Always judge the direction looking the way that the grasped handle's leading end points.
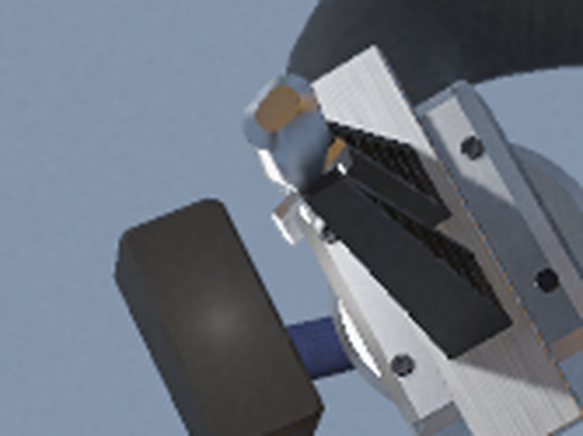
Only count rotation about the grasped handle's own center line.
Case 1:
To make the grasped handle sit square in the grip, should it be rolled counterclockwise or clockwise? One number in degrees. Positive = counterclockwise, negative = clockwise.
20.5
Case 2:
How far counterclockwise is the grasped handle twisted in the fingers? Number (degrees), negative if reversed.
-20.5
